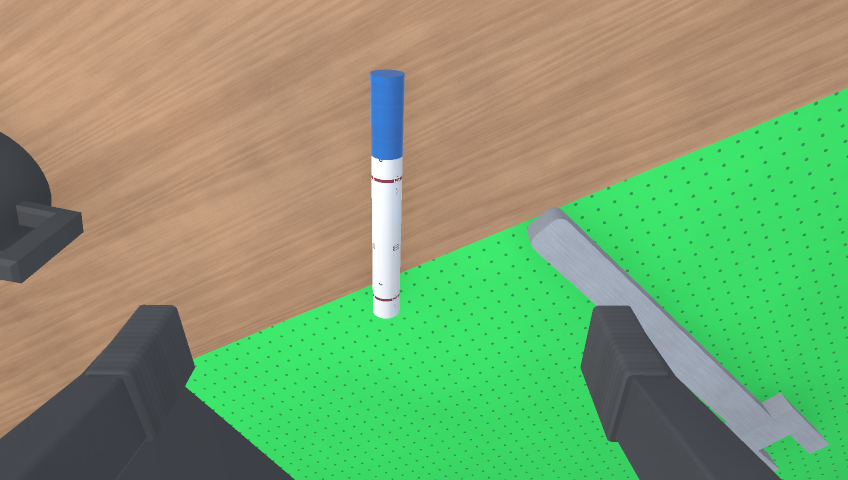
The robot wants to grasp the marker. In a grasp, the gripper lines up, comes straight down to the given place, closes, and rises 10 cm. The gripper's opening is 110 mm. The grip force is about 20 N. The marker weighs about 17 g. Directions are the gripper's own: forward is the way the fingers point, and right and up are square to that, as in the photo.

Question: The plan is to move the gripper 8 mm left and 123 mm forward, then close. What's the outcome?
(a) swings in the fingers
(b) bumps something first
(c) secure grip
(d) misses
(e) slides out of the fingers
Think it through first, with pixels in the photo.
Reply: Open fingertips: (274, 169) and (499, 169)
Their height above the table: 21 mm
Way in: clear.
Between the pads: nothing. They close 5 mm short of it.
Answer: d

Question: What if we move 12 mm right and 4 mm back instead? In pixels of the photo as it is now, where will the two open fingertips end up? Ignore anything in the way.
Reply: (226, 347) and (634, 347)

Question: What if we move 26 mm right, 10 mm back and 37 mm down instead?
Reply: (290, 458) and (662, 458)
